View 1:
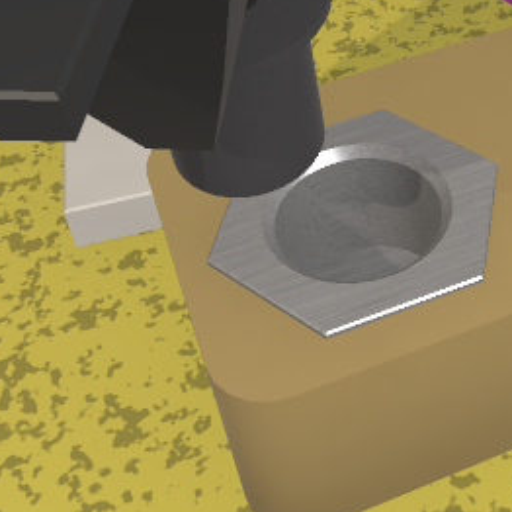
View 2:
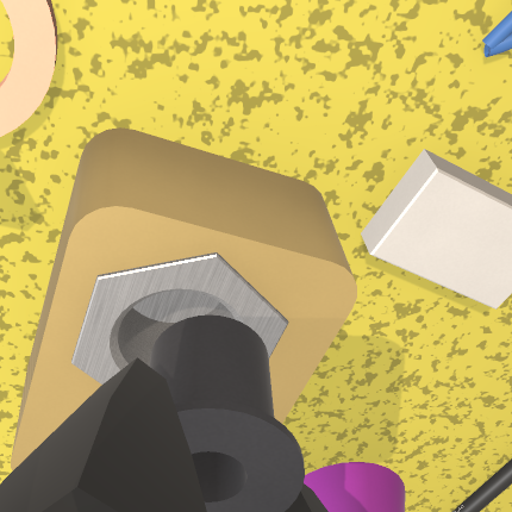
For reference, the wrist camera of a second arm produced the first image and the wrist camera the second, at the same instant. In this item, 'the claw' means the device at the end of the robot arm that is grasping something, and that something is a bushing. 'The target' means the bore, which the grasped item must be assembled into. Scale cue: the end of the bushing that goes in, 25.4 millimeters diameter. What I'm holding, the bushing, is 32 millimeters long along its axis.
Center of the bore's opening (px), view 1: [357, 208]
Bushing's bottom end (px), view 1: [248, 138]
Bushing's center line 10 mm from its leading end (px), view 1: [238, 96]
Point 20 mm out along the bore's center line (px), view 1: [345, 127]
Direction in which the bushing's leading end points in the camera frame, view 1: [0.04, 0.72, 0.70]
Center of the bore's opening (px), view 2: [179, 344]
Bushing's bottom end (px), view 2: [209, 362]
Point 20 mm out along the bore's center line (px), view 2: [182, 401]
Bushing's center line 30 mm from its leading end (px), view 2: [208, 469]
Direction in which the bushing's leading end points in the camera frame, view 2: [0.00, -0.63, 0.78]
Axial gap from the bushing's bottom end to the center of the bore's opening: 23.8 mm
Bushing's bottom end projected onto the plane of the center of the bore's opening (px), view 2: [202, 295]
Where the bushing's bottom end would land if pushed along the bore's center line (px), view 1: [270, 235]
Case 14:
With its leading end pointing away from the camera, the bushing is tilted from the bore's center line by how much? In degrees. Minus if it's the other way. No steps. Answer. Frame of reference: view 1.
5
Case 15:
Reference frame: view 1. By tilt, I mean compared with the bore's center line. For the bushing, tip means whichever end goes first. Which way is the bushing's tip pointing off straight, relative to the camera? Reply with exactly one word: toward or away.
away
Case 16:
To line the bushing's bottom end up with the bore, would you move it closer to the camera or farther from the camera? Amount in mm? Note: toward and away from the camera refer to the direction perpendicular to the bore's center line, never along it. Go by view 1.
Farther, 2.4 mm
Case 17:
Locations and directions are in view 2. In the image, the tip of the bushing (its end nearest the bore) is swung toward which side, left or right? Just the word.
right
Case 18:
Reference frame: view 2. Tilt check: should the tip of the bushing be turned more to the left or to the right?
left
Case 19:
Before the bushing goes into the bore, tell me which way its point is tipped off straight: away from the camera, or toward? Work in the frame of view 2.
Away
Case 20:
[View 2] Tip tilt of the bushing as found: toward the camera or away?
As found, the tip is tilted 3° away from the camera.
